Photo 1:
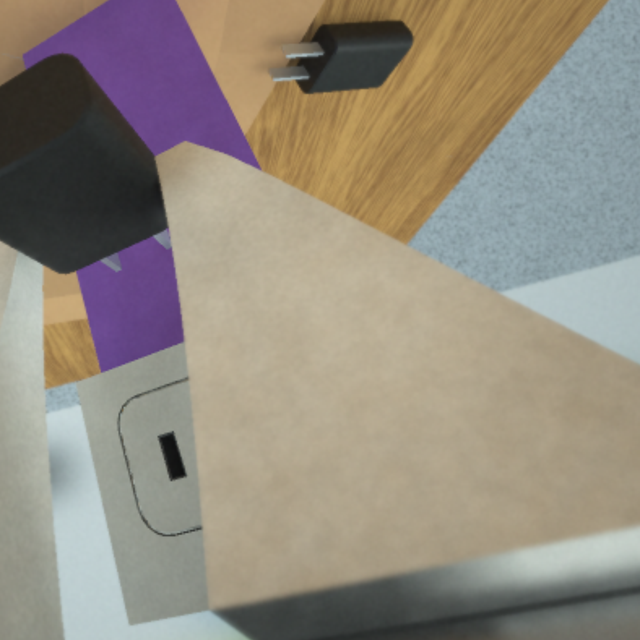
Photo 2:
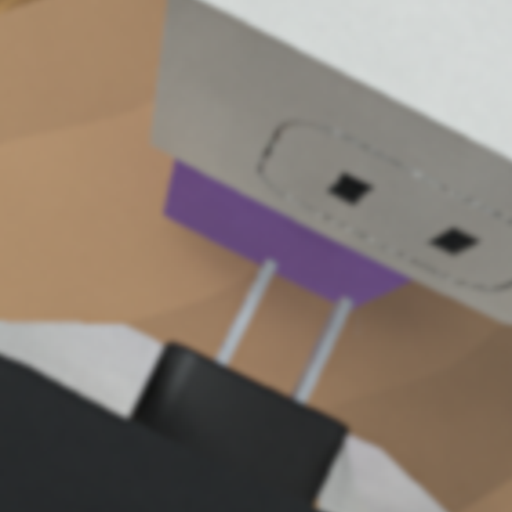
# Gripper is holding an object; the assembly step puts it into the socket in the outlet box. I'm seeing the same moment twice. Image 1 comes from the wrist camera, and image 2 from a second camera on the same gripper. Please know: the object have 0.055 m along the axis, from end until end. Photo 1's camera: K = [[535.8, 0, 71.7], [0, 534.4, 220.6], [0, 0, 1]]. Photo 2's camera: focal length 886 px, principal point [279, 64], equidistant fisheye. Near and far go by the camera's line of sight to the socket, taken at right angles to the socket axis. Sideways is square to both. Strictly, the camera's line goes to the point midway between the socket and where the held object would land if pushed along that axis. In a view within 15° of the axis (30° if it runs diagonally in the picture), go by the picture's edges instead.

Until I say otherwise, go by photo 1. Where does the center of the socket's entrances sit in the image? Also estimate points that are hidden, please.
[202, 446]
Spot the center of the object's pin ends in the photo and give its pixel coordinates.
[140, 248]
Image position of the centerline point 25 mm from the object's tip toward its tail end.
[90, 205]
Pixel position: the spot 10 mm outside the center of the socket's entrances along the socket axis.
[185, 444]
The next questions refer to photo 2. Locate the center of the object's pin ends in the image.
[307, 282]
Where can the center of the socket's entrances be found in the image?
[401, 216]
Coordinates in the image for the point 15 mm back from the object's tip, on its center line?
[264, 369]
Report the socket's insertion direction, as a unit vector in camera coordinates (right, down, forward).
[0.43, -0.80, 0.42]
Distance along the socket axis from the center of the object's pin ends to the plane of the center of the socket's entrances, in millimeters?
1.2 mm
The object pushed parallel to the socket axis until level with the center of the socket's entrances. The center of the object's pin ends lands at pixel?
[311, 274]
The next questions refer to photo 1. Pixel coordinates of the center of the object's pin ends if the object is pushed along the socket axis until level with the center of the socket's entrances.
[143, 249]
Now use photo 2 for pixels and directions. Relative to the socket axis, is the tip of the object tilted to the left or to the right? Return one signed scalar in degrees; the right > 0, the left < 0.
0
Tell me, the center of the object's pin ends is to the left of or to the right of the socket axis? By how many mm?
Left, 7.2 mm
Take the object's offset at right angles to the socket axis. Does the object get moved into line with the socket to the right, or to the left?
right
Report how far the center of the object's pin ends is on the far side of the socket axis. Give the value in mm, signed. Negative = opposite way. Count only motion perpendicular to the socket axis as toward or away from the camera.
42.3
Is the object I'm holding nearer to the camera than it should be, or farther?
It's farther than it should be.
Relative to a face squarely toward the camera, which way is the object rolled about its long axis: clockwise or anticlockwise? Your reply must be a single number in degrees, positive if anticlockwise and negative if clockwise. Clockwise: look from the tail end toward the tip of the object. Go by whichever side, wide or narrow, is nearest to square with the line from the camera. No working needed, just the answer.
-7
